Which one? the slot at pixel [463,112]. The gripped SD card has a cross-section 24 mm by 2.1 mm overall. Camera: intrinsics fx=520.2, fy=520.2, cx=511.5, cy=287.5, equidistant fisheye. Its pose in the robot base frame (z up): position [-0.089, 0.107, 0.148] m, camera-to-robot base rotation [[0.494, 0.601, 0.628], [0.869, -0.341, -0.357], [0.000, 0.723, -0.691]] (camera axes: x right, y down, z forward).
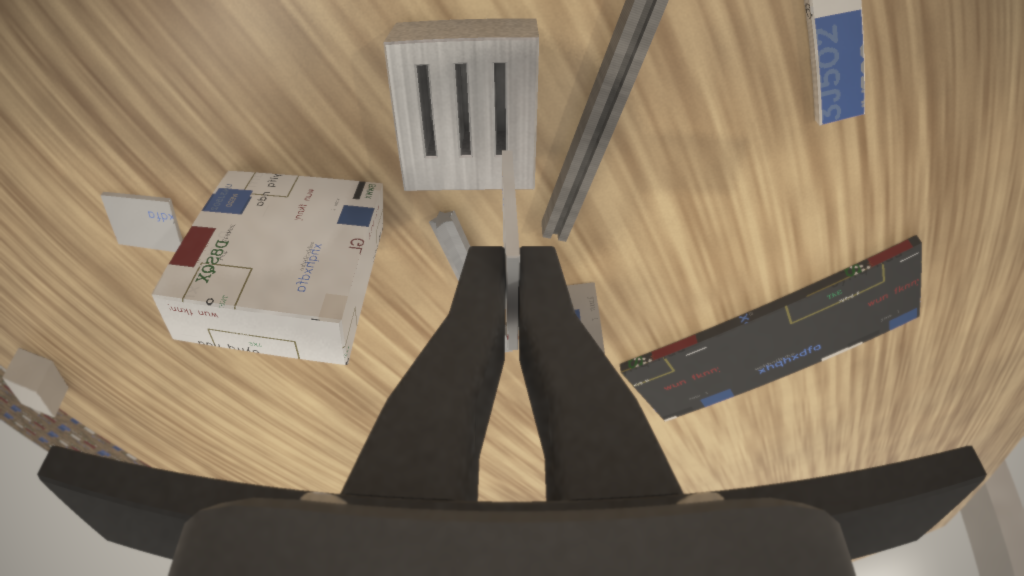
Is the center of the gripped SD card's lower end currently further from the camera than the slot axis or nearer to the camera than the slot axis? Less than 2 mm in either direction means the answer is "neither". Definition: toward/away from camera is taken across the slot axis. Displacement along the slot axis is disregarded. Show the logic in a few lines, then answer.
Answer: Leading end at (507, 197), slot at (463, 112)
Gap along the axis ≈ 19.0 mm
Pushed straight in, it lands at (507, 151)
Its miss has a component of 36.0 px further from the camera
Scale that way ≈ 3.6 px/mm
Offset = 36.0 / 3.6 = 10.0 mm
Answer: further
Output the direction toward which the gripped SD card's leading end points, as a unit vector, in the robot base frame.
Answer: [-0.02, -0.03, -1.00]
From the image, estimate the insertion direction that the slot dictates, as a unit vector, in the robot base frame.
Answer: [0.00, 0.00, -1.00]
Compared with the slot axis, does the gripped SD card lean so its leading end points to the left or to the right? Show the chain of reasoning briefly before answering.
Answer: Leading end at (507, 197)
30 mm back along its center line: (512, 299)
If it were straight, that would be at (506, 300)
The difference has a component of 6.2 px to the right
At about 5.74 px/mm, that's 6.2 / 5.74 = 1.1 mm
Its back end leans asin(1.1 / 30) = 2° that way, so its leading end points to the left
Answer: left
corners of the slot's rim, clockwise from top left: (454, 64), (466, 64), (470, 156), (460, 156)
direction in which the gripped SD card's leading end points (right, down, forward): [-0.04, -0.72, 0.69]
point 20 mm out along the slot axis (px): (455, 156)
